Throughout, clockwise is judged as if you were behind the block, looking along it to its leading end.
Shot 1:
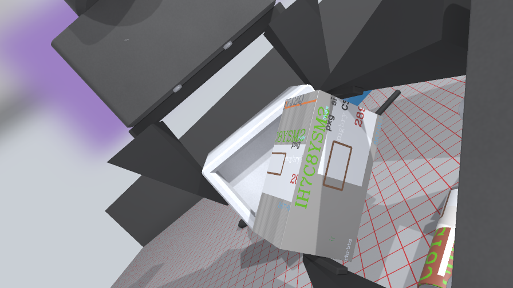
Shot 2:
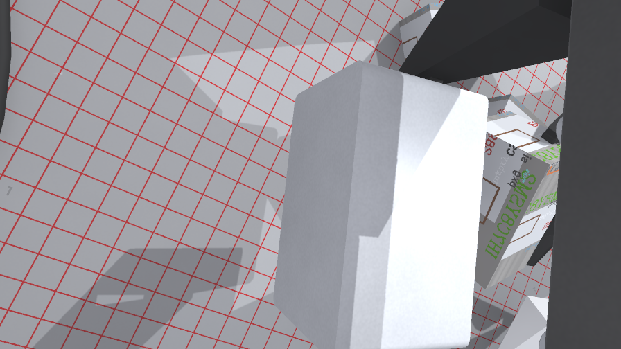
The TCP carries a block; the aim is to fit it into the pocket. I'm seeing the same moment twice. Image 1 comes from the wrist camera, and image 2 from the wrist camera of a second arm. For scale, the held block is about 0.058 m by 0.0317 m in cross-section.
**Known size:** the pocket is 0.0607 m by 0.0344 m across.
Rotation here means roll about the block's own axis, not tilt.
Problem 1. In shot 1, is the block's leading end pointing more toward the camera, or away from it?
Away

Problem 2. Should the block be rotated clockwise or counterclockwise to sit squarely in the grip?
Counterclockwise

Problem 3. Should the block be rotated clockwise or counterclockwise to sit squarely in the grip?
Counterclockwise
